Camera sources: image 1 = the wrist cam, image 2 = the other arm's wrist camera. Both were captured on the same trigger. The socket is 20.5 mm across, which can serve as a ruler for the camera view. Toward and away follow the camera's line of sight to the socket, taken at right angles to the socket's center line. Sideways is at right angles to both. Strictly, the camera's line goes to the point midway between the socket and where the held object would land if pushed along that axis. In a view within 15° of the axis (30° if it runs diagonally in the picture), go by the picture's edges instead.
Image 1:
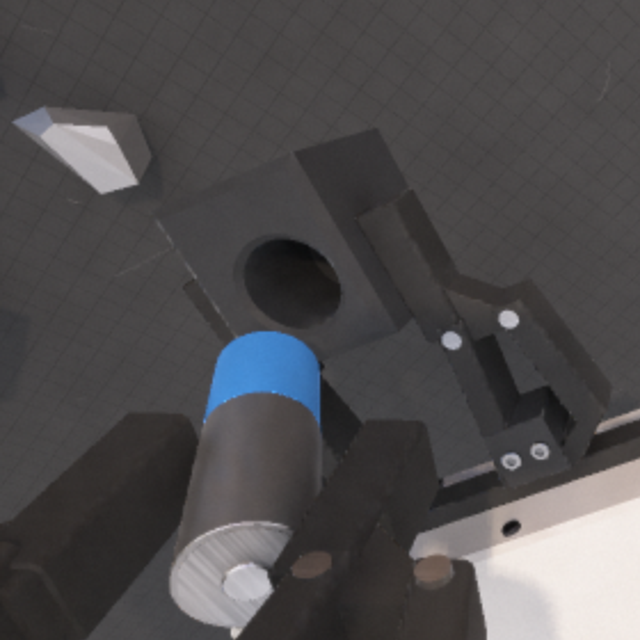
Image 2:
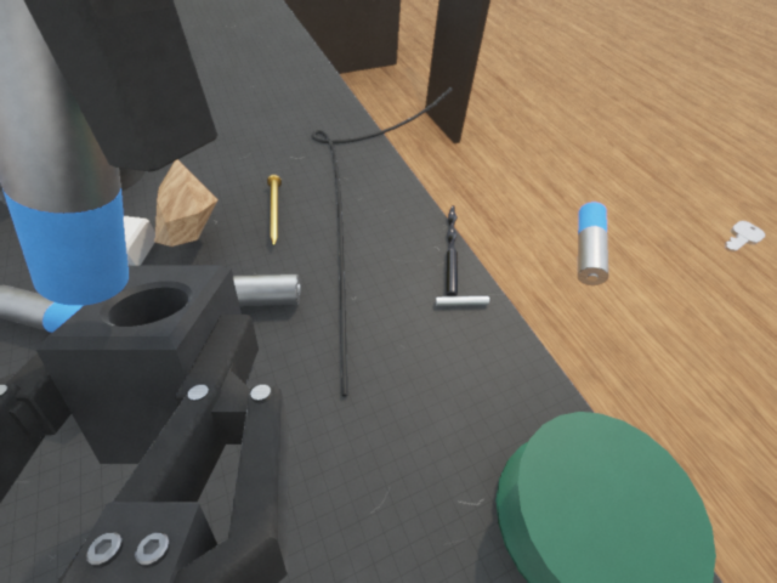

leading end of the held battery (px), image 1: [269, 371]
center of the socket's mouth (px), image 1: [289, 286]
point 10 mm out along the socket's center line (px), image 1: [265, 301]
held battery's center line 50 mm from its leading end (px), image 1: [255, 514]
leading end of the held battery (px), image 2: [83, 276]
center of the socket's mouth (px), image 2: [147, 301]
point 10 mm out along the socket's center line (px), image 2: [136, 270]
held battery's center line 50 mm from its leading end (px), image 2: [39, 59]
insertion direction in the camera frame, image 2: [0.00, 0.86, 0.51]
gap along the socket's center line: 1.53 cm
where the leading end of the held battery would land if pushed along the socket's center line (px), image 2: [106, 328]
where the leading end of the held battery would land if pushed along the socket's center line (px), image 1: [304, 343]

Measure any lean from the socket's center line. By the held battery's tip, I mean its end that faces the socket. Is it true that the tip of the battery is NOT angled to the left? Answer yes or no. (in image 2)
no

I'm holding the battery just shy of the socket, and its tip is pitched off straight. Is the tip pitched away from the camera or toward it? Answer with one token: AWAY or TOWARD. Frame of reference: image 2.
AWAY

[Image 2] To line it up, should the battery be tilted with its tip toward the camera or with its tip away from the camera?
Tilt it 23° with its tip toward the camera.

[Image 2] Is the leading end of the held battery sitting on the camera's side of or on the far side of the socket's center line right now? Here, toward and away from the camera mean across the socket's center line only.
camera's side
